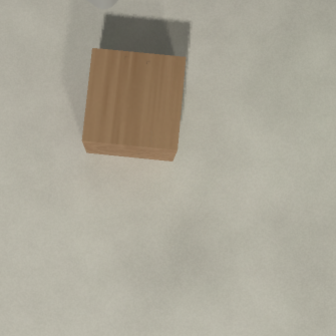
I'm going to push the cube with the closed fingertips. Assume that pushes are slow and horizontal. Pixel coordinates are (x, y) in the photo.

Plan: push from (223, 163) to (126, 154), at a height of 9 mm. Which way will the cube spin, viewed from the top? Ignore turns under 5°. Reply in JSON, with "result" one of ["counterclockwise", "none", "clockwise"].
{"result": "clockwise"}
